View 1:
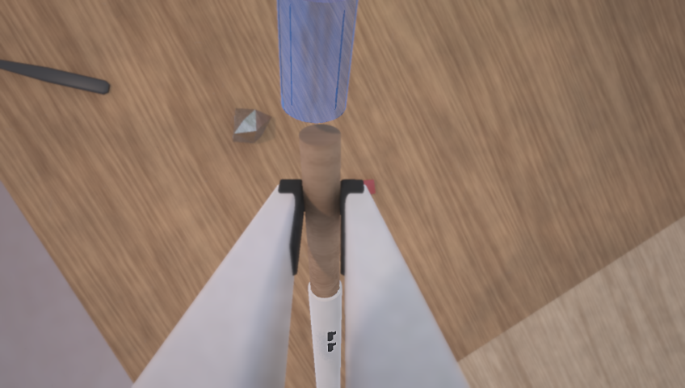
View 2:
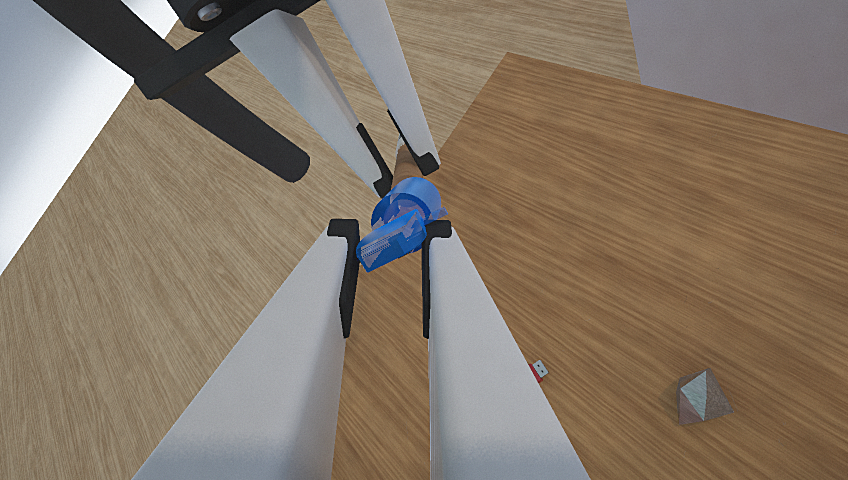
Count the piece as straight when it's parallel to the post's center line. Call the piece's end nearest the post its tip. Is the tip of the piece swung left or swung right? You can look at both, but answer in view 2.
It's swung right.
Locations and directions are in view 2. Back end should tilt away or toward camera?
away
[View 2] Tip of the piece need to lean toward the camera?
Yes
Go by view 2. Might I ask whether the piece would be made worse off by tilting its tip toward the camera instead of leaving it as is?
No
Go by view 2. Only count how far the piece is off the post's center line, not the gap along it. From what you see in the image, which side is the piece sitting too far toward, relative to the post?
The right
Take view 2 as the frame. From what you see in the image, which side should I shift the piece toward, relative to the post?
The left
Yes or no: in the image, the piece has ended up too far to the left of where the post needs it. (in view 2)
No
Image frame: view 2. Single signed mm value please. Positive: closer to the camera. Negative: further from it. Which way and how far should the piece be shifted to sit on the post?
1.3
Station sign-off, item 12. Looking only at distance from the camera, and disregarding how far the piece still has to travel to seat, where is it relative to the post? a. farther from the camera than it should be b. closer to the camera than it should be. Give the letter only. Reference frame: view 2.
a
